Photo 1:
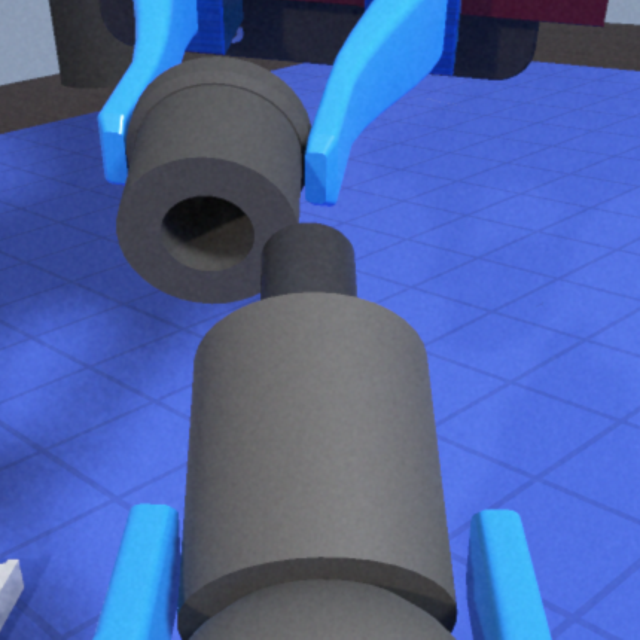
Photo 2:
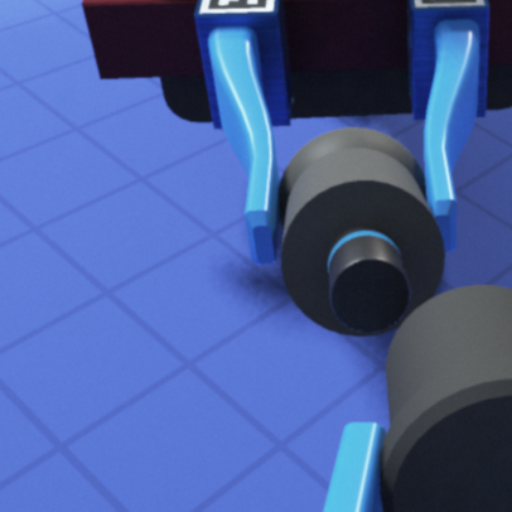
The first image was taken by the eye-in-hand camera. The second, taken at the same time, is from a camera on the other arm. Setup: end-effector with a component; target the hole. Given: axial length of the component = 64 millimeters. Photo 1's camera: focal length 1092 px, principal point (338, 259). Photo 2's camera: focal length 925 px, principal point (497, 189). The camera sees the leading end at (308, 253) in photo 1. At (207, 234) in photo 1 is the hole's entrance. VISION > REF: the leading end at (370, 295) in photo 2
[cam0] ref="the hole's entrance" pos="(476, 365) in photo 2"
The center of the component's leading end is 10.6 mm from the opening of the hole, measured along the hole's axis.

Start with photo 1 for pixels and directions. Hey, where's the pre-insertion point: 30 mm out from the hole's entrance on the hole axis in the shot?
(182, 405)
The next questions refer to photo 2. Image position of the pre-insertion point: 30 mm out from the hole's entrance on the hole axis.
(450, 260)
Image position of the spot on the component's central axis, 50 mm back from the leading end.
(355, 208)
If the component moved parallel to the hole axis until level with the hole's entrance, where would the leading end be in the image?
(373, 337)
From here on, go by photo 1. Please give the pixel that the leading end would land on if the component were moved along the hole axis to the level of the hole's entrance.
(309, 201)
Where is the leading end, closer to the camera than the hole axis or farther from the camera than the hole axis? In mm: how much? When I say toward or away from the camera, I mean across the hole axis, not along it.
closer, 6.5 mm
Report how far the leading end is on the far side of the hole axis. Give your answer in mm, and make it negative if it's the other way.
-6.5
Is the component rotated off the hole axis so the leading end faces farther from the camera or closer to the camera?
closer
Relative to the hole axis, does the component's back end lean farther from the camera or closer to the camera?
farther
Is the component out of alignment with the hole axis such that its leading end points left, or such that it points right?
left
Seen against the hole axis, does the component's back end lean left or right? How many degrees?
right, 2.9 degrees
